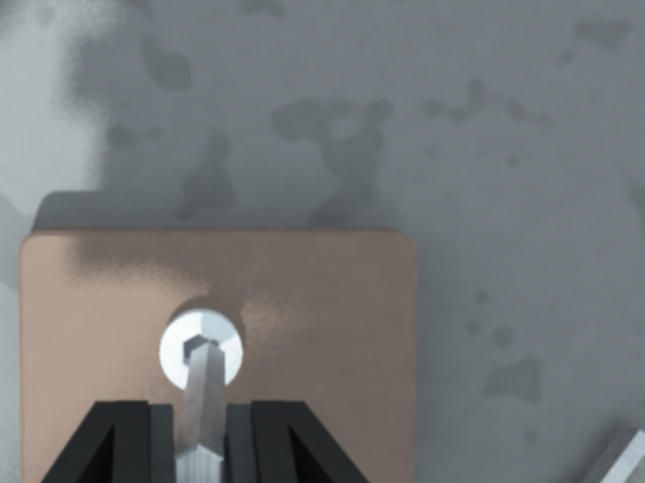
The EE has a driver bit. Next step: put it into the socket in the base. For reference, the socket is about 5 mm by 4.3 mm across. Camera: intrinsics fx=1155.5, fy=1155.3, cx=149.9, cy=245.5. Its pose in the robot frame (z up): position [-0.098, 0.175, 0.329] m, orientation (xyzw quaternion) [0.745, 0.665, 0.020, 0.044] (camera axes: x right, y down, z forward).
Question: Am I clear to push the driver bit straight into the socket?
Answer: Not yet. Tilt the driver bit's tail end 2° right, pivoting on its leading end. Shift the driver bit 0.8 mm left. Then push it straight in.
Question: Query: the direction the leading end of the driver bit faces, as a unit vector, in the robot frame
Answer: [-0.01, 0.04, -1.00]
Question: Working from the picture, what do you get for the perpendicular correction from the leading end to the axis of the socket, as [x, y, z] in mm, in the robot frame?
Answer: [-0.1, -0.8, 0.0]
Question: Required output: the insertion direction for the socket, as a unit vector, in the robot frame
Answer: [0.00, 0.00, -1.00]
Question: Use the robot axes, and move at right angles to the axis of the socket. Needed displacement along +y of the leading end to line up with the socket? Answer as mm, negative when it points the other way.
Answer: -0.8
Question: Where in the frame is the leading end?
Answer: [208, 360]
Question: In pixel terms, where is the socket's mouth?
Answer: [201, 353]
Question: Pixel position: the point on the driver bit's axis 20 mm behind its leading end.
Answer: [204, 404]
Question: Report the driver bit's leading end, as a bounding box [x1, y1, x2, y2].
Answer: [191, 342, 225, 379]
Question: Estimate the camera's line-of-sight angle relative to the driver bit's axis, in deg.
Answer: 12
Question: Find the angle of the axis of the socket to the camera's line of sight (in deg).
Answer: 11
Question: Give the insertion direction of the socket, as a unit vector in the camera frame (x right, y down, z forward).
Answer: [0.03, -0.09, 1.00]
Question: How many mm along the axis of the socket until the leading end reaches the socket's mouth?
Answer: Unclear when looking along the axis: roughly 0 to 9 mm. A side view would settle it.
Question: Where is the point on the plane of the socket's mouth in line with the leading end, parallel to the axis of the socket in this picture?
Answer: [207, 353]
